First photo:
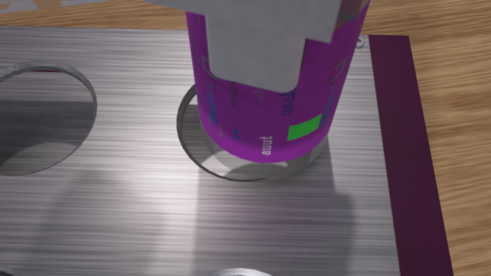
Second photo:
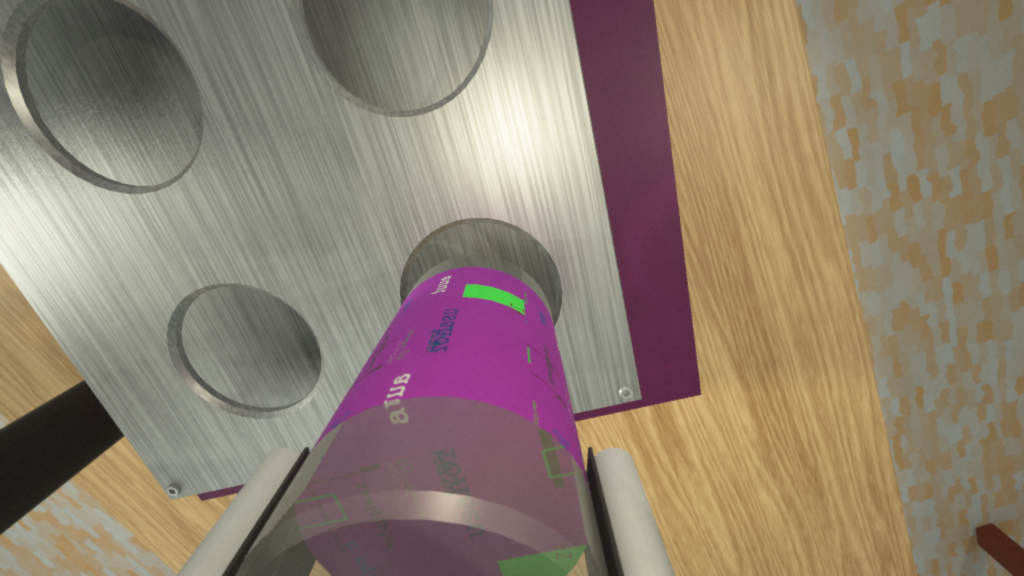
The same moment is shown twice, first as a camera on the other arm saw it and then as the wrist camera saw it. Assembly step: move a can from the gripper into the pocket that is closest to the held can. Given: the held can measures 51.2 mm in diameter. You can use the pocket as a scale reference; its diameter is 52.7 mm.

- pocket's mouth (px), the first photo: (244,119)
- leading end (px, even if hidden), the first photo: (264,123)
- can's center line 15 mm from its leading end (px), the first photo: (266,102)
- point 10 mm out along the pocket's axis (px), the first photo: (245,106)
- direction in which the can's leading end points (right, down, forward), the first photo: [-0.01, 0.50, 0.87]
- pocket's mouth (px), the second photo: (481,298)
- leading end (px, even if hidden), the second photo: (478,323)
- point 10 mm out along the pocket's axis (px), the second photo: (479,309)
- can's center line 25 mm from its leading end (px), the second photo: (472,360)
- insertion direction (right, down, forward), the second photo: [0.00, -0.35, 0.94]
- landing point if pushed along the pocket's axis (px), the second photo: (478,320)
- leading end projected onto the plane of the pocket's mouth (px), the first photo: (264,126)
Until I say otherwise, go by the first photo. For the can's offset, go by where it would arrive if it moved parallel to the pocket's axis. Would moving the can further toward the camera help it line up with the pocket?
No
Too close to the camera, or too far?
Too close.
